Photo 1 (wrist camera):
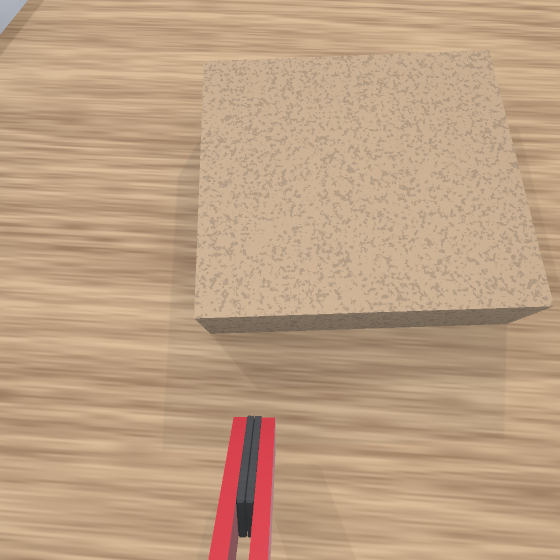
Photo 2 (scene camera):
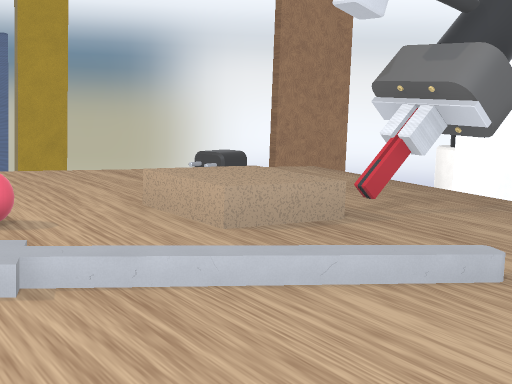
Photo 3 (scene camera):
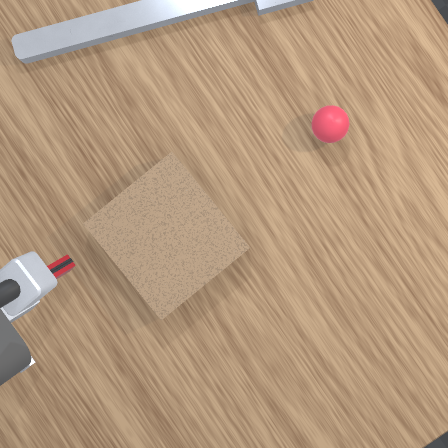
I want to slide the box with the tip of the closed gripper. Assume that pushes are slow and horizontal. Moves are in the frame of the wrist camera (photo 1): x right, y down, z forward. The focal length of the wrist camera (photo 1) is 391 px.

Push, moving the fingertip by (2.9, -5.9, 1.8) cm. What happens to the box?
It slides along with almost no turn.
